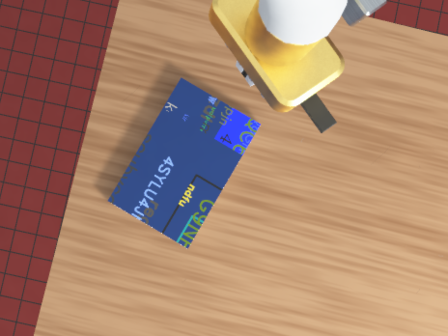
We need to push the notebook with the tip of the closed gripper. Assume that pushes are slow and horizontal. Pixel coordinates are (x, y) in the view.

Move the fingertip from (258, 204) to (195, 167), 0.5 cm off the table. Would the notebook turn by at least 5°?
No
